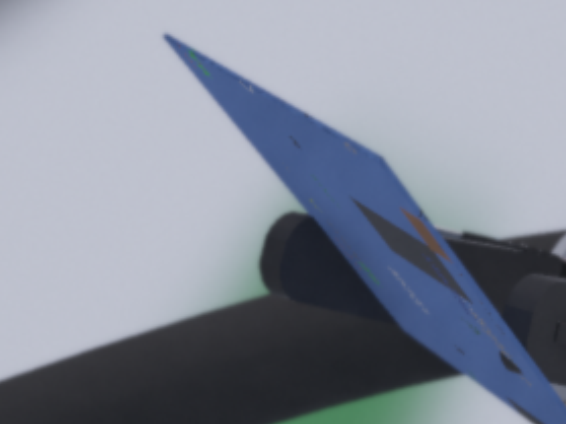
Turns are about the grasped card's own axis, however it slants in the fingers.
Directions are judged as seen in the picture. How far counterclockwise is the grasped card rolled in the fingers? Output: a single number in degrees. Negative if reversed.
-16.6

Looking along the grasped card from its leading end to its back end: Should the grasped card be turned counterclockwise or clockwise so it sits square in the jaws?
counterclockwise

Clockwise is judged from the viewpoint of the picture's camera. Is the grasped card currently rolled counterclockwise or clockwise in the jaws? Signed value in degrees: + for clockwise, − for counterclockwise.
16.6

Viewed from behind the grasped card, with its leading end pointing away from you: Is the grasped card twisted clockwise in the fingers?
no
